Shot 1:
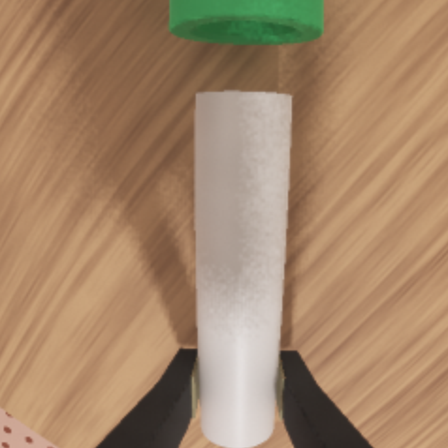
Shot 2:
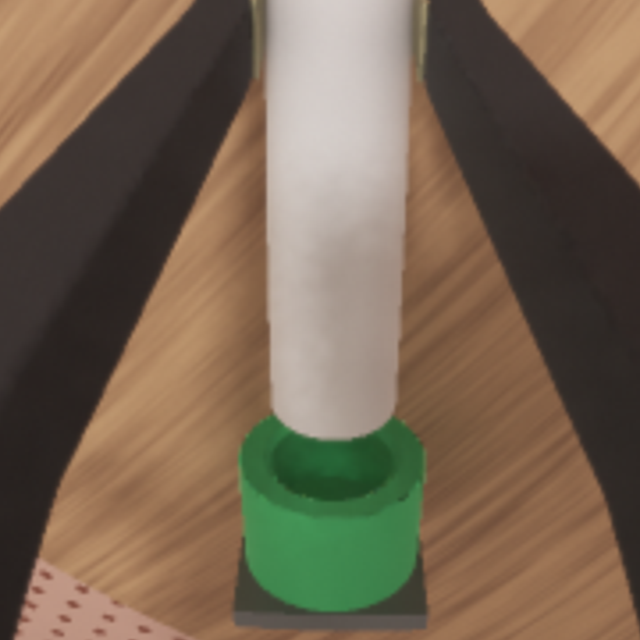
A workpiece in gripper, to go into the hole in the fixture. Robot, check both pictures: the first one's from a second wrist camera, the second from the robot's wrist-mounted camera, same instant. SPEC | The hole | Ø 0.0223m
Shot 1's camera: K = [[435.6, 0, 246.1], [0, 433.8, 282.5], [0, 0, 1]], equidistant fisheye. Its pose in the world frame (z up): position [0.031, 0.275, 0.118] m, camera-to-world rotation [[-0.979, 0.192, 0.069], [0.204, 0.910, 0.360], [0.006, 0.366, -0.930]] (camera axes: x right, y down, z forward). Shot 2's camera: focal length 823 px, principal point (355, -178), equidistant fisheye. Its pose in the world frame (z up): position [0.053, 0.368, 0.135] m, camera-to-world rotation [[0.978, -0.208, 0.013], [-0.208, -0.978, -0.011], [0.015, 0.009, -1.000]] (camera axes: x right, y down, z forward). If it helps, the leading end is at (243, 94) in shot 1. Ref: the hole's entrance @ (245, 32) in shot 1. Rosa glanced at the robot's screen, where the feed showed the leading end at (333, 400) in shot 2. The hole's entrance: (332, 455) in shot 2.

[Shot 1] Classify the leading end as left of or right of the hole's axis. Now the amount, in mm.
0.1 mm left

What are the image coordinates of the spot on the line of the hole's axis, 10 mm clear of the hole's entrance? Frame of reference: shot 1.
(244, 75)

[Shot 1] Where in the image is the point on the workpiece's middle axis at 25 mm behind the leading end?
(241, 202)

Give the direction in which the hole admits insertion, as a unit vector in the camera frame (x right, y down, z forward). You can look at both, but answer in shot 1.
[0.03, -0.93, -0.37]

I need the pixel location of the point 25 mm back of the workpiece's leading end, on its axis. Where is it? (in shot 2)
(335, 288)

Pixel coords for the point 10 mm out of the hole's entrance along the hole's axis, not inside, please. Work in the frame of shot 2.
(332, 418)

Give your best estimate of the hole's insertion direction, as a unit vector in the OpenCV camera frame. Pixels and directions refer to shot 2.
[-0.02, 1.00, 0.01]

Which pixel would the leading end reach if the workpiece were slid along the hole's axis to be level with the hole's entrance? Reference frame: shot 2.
(332, 455)

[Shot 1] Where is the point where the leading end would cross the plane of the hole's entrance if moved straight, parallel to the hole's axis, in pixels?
(245, 32)

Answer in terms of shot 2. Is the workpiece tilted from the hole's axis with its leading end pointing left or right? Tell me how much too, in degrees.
0°
